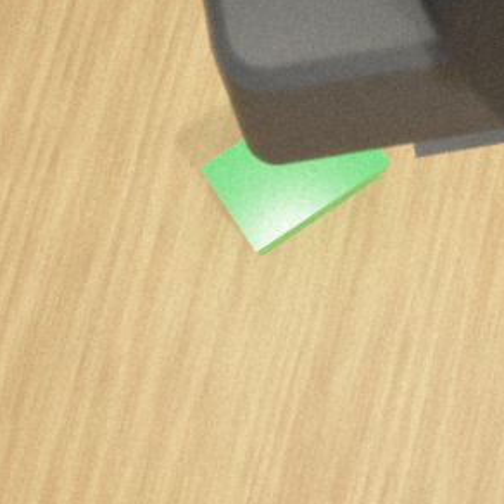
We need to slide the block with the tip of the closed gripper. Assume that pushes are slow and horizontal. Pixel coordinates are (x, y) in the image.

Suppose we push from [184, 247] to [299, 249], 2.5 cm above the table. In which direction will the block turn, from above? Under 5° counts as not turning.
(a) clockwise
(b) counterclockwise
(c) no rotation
b
